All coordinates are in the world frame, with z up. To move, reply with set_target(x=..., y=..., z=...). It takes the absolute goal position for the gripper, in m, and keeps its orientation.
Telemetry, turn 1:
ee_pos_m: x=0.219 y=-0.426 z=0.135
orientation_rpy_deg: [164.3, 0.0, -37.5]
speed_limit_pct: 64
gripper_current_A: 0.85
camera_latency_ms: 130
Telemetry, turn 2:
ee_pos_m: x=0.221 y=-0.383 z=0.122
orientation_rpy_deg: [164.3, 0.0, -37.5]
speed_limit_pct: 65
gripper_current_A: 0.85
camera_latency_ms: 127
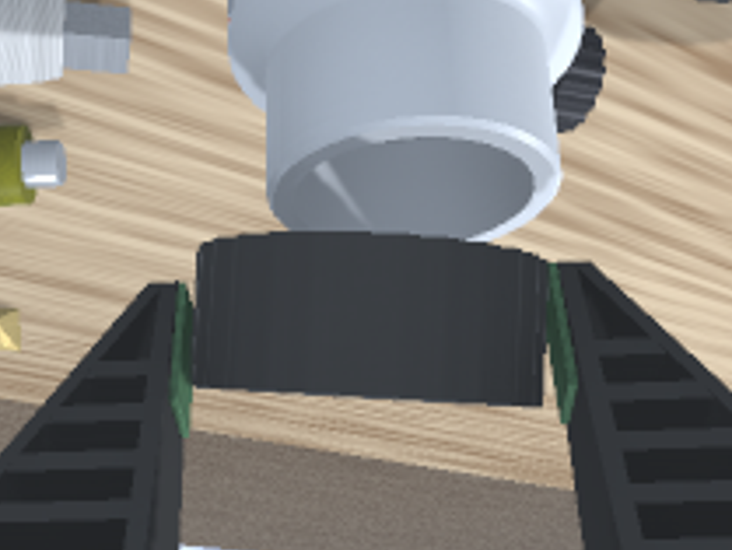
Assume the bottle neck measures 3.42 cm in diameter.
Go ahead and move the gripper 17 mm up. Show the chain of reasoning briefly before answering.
Now at x=0.221 y=-0.383 z=0.122
Move by x=0.000 y=0.000 z=0.017
x: 0.221 + 0.000 = 0.221
y: -0.383 + 0.000 = -0.383
z: 0.122 + 0.017 = 0.139
Final answer: set_target(x=0.221, y=-0.383, z=0.139)

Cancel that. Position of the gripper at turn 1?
x=0.219 y=-0.426 z=0.135
